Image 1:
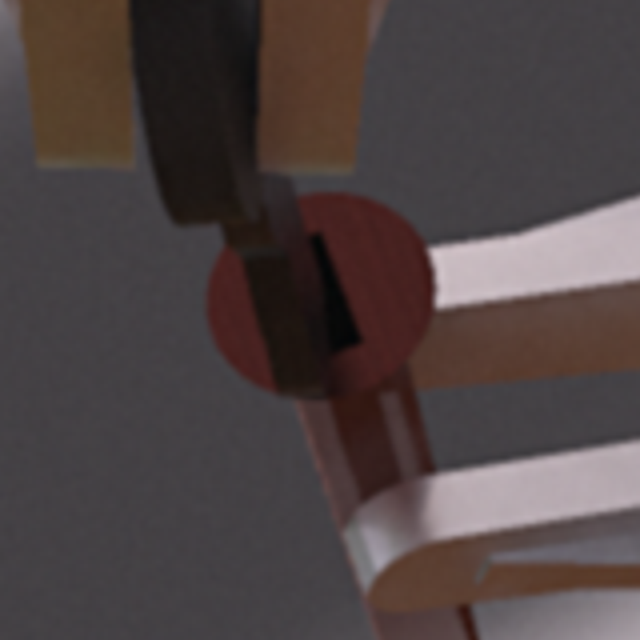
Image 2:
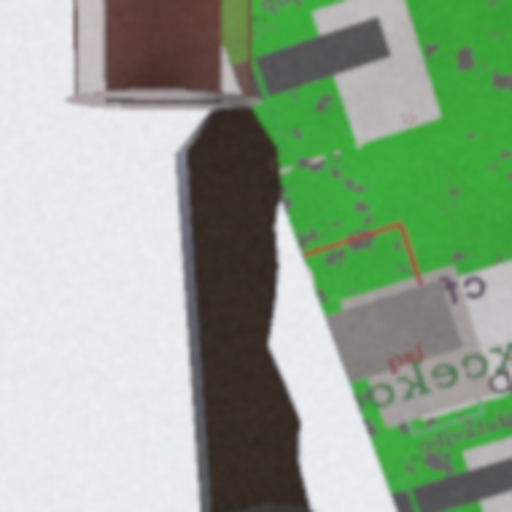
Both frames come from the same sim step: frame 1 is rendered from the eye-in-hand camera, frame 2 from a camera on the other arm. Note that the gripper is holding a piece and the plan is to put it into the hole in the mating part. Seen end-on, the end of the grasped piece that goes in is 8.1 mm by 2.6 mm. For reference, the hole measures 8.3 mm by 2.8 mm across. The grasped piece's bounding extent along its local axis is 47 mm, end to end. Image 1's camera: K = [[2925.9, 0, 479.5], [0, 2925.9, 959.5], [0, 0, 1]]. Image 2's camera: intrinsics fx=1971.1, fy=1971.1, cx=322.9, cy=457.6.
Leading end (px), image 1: (308, 371)
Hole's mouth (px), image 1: (321, 294)
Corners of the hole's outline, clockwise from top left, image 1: (277, 246), (321, 230), (364, 344), (320, 360)
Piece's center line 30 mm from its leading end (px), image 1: (226, 111)
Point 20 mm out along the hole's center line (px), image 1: (263, 105)
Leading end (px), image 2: (229, 109)
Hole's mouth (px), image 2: (163, 100)
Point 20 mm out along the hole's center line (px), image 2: (165, 380)
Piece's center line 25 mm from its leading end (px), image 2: (253, 451)
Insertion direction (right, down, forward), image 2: [0.00, -1.00, -0.08]
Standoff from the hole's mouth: 0.3 mm
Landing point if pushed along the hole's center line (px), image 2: (229, 104)
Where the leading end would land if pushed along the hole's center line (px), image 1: (309, 374)
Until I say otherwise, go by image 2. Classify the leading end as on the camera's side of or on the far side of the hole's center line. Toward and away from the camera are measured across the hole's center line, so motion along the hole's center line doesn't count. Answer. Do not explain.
Far side
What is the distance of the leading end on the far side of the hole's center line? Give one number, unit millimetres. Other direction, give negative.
2.4
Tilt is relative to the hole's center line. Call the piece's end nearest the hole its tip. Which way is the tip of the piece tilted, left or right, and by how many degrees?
Left, 4 degrees
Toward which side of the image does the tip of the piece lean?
Left
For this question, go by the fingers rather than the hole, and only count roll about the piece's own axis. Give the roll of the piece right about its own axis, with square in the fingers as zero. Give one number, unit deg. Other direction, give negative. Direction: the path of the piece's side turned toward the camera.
-1
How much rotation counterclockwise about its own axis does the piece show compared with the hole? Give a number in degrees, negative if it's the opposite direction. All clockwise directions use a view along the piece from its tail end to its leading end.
-18
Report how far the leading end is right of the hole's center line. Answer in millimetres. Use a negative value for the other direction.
4.8
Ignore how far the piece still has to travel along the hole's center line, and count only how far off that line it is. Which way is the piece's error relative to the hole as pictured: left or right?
Right
